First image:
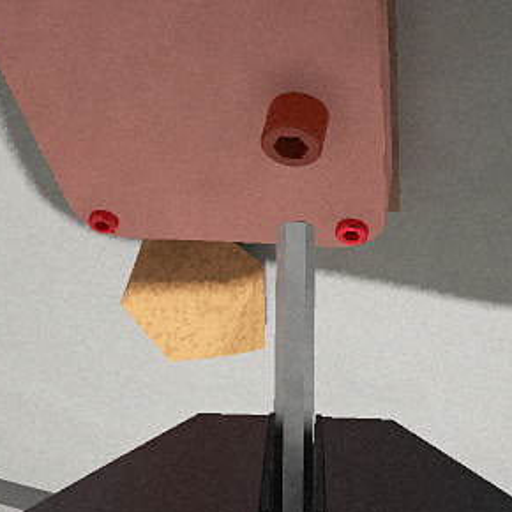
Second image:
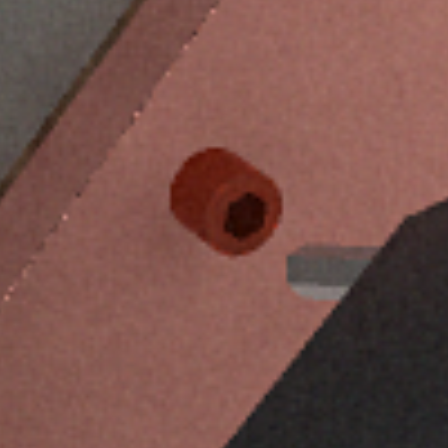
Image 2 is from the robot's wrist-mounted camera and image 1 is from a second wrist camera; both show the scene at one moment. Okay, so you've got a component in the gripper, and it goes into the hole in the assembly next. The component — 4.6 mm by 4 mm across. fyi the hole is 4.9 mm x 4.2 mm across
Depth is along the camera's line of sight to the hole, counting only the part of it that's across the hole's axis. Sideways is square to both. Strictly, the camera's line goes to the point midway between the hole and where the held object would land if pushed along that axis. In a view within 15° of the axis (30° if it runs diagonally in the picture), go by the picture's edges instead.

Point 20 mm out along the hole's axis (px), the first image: (262, 268)
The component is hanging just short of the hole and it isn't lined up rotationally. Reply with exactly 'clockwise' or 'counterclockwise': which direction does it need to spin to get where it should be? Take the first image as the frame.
counterclockwise
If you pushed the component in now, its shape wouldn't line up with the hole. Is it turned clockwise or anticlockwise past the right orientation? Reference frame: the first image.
It's turned clockwise past it.
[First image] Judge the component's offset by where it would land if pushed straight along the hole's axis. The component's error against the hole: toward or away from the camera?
Toward
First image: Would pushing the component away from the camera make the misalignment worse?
No
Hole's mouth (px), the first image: (290, 147)
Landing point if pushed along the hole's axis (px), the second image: (218, 208)
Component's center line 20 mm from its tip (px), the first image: (294, 389)
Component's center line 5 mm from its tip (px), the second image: (342, 273)
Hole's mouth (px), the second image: (245, 216)
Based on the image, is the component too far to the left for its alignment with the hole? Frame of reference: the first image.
No
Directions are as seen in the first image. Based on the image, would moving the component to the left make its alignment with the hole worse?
No
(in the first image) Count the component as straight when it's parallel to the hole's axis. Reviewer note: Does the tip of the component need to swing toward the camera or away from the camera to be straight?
The tip needs to swing 19° away from the camera.
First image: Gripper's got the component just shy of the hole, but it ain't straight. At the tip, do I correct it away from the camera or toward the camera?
Away
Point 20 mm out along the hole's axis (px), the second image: (373, 308)
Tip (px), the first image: (296, 225)
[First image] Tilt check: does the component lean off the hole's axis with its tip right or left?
Left
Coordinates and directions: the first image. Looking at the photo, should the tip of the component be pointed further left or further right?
It should be pointed further right.
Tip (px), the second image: (302, 270)
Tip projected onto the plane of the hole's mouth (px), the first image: (313, 144)
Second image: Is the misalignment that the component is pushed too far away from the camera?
No
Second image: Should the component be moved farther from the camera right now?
Yes
